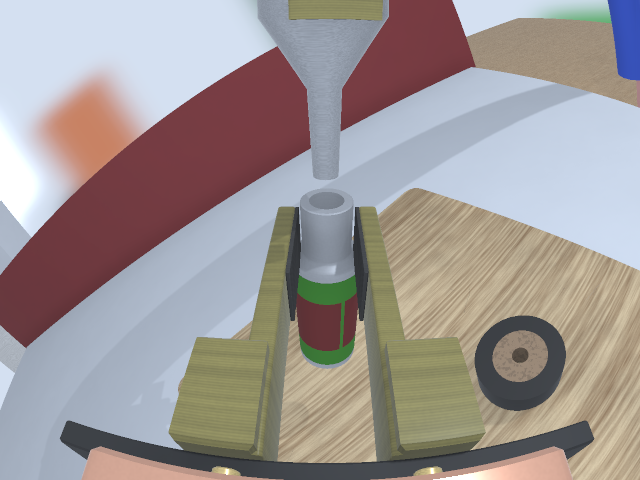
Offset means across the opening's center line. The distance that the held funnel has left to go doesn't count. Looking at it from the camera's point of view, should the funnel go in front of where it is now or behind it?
behind

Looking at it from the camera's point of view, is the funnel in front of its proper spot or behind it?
front

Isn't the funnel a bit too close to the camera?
Yes

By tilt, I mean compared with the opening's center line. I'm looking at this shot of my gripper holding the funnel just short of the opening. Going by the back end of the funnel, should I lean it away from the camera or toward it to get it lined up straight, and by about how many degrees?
Toward the camera, 3°

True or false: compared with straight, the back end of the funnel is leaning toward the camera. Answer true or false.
false
